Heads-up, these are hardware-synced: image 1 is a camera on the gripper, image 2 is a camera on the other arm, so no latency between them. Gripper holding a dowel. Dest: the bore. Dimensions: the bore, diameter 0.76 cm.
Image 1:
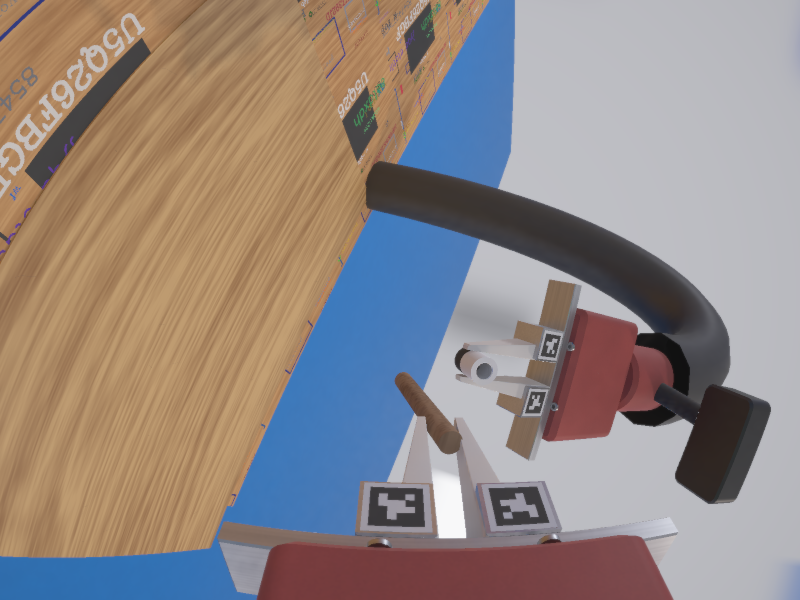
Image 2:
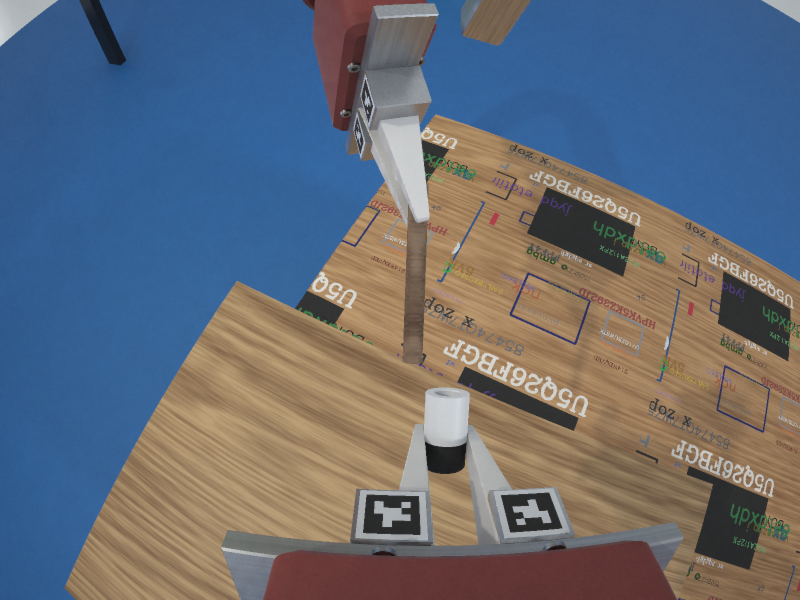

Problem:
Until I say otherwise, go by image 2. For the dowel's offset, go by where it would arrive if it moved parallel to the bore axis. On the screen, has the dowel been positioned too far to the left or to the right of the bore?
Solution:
It has been positioned too far to the left.
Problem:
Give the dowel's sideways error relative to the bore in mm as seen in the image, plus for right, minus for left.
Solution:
-12.2 mm
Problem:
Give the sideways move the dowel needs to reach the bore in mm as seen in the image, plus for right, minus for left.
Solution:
+12.2 mm
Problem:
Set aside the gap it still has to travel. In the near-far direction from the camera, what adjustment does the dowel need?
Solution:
Move it nearer the camera.
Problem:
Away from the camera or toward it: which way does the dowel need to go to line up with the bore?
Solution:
toward
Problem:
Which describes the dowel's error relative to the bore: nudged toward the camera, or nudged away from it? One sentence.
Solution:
It's nudged away from the camera.
